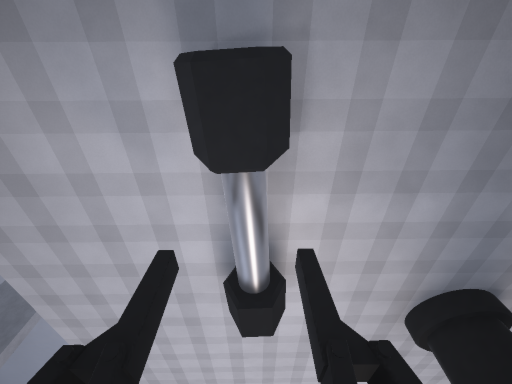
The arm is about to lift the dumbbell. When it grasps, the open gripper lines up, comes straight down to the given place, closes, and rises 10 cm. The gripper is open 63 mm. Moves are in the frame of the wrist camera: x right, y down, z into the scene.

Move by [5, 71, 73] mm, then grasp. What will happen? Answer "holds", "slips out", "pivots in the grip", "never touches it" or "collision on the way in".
slips out

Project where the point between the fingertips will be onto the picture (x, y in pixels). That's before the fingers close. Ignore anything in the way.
[249, 315]

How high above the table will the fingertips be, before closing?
23 mm

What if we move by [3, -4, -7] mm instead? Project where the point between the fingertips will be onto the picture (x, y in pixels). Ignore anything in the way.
[241, 254]

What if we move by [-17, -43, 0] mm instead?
[204, 177]
